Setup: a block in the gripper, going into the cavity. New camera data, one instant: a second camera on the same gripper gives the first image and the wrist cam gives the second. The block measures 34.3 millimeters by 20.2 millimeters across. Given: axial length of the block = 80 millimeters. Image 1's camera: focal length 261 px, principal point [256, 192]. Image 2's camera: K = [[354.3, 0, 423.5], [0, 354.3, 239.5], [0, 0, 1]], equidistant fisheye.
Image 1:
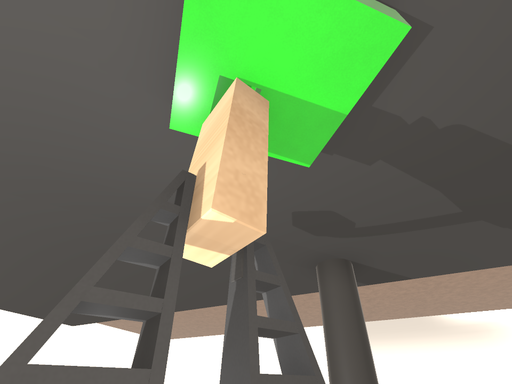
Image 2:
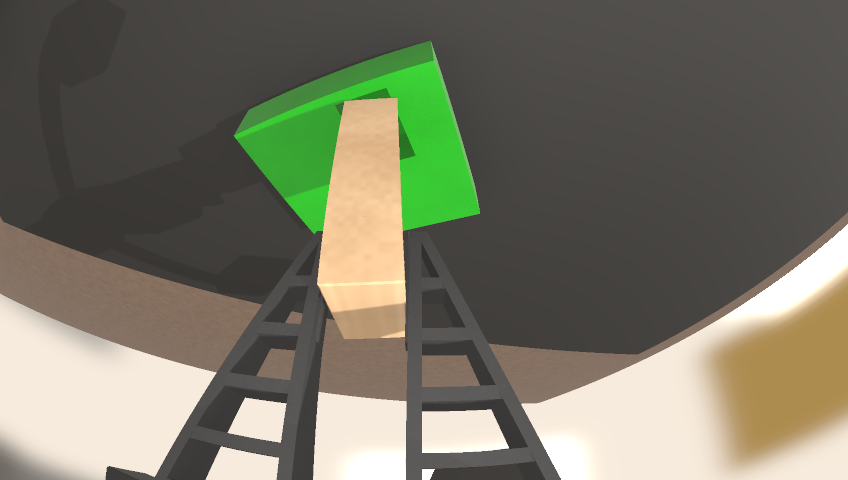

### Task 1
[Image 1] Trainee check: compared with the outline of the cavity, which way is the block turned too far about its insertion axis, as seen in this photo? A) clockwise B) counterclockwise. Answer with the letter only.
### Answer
A
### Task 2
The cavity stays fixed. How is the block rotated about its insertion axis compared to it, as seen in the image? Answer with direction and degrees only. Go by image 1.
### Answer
clockwise 17.9 degrees
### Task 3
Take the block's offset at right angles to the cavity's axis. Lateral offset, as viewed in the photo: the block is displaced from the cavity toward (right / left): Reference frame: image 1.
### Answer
Right
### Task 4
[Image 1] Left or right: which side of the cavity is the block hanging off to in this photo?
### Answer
right
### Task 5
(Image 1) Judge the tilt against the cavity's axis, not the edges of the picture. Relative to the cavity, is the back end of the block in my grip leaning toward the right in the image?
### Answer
No
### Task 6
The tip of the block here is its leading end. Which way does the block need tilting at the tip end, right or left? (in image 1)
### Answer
Left
